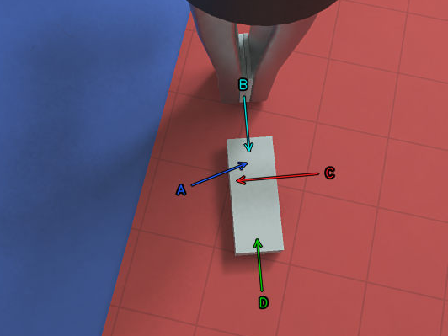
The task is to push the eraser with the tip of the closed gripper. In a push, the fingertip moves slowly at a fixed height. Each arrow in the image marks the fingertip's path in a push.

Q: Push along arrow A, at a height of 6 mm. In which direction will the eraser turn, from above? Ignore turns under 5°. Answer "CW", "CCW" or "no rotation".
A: CW
